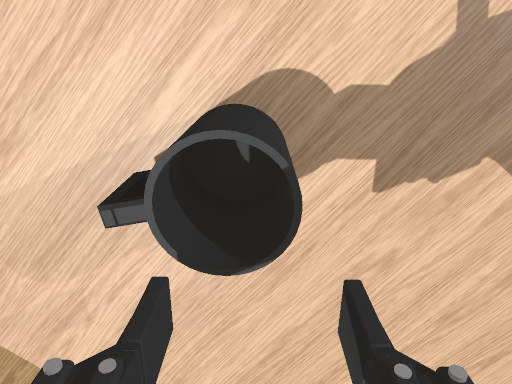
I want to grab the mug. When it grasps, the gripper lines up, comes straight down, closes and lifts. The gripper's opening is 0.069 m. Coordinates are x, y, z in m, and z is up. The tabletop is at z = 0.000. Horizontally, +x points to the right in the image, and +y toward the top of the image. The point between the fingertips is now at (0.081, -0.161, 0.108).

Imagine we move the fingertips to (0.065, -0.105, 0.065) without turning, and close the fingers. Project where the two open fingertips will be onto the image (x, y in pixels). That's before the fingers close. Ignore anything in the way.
(148, 145) and (296, 147)

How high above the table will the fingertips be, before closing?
0.065 m

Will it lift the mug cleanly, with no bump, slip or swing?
Yes.

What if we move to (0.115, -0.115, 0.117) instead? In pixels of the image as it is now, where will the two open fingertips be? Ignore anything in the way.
(254, 211) and (458, 214)

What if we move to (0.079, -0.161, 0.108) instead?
(165, 303) and (334, 306)

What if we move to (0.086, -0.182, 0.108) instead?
(187, 344) and (347, 347)

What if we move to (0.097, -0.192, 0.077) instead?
(221, 313) and (353, 315)
